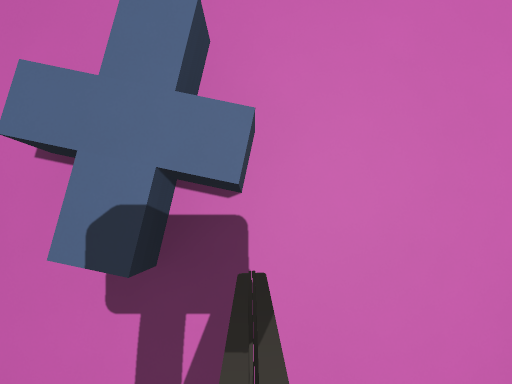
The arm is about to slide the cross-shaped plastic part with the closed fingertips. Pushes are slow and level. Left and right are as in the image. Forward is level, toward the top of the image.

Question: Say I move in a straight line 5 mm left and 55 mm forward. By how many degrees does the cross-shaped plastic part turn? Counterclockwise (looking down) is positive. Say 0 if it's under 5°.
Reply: 29

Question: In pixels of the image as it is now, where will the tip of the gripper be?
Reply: (235, 104)

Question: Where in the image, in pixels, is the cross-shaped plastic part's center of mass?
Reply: (142, 132)

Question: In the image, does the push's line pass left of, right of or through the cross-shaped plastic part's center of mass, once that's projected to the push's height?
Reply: Right of it
